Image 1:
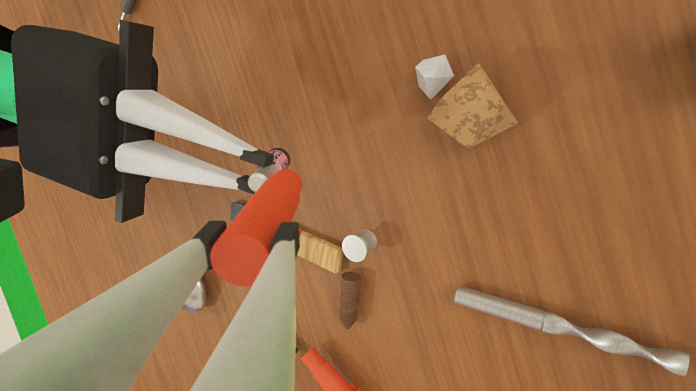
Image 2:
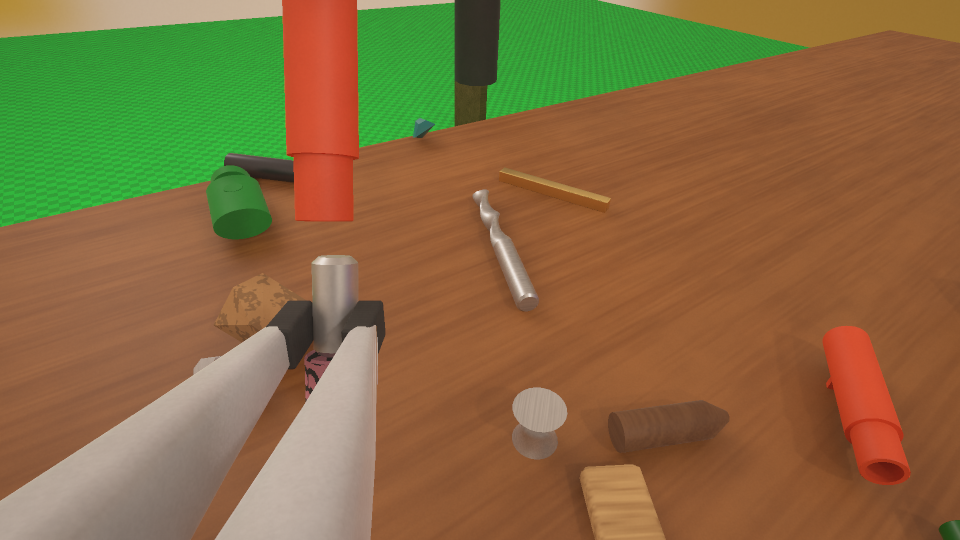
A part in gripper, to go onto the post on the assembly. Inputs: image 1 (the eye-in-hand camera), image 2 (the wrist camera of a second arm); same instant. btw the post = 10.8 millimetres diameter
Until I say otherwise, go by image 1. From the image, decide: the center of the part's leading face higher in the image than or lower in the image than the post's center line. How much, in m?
Higher, 0.0033 m

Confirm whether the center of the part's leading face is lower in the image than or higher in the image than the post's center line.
Higher

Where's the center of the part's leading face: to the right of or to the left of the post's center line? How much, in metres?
Right, 0.0171 m

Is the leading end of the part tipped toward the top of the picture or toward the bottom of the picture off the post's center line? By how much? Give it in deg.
0 deg
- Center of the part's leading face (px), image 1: [287, 183]
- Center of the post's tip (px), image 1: [257, 184]
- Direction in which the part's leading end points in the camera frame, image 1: [0.03, -0.36, 0.93]
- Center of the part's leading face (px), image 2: [324, 221]
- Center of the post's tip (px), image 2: [335, 256]
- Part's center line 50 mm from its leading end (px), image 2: [320, 26]
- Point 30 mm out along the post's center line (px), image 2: [332, 128]
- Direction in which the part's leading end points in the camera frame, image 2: [-0.02, 0.99, 0.12]
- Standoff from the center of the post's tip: 0.0080 m
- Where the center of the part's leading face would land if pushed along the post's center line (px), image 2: [325, 250]
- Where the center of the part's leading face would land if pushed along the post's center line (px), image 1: [290, 178]

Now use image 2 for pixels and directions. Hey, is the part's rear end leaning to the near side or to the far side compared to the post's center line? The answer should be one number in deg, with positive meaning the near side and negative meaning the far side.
0
